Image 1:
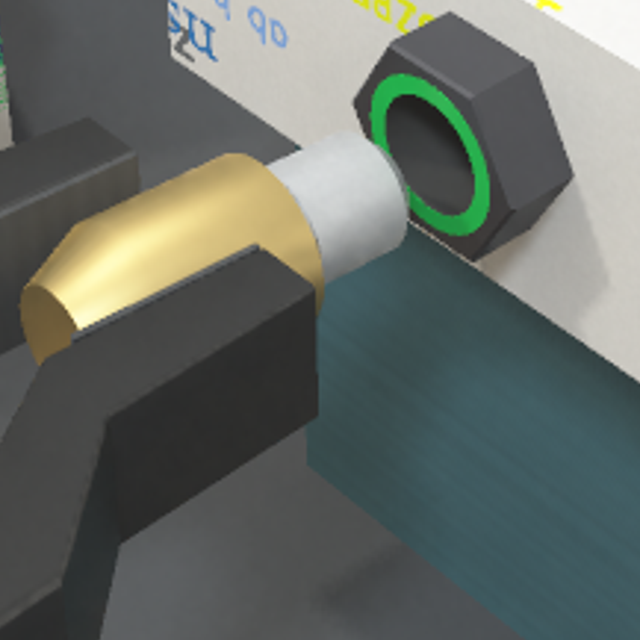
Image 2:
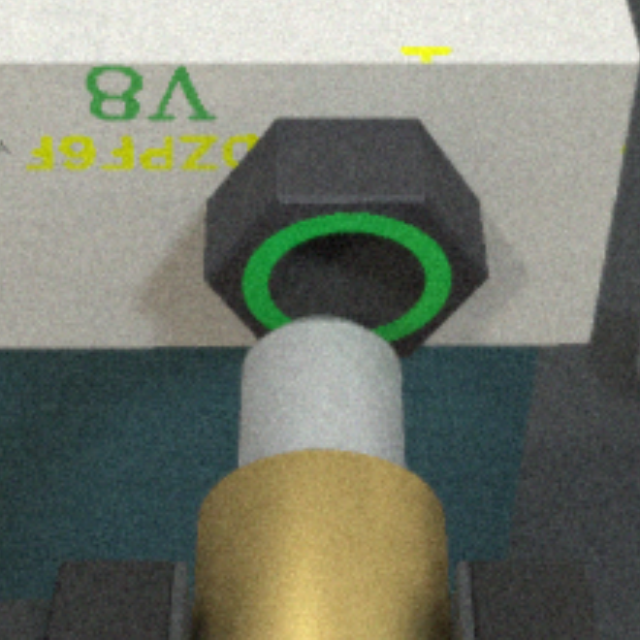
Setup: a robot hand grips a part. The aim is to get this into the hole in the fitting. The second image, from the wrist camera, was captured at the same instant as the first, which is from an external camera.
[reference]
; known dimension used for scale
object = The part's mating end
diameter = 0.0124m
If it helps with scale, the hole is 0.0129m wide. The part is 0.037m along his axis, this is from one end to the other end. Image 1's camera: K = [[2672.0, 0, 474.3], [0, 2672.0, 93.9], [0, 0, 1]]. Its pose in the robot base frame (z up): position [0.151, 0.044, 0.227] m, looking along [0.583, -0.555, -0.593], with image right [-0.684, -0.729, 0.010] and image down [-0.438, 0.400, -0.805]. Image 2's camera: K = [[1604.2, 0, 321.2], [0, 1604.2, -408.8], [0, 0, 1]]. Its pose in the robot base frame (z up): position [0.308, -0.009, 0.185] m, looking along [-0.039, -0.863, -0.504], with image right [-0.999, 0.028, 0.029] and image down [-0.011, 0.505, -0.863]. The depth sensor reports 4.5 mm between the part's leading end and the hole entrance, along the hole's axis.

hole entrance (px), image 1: [429, 155]
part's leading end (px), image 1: [379, 183]
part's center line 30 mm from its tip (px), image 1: [123, 310]
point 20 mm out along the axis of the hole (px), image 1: [268, 245]
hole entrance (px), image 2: [347, 283]
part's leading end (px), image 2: [321, 351]
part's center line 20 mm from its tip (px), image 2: [321, 612]
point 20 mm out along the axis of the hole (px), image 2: [358, 531]
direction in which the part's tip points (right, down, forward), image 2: [0.00, -0.48, 0.88]
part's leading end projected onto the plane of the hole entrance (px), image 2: [320, 301]
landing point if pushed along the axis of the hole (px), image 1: [414, 164]
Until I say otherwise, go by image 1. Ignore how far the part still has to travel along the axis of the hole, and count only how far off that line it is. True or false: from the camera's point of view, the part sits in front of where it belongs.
False
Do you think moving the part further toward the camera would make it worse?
No
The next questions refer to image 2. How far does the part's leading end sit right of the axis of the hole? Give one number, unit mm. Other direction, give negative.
-2
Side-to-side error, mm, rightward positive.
-2 mm
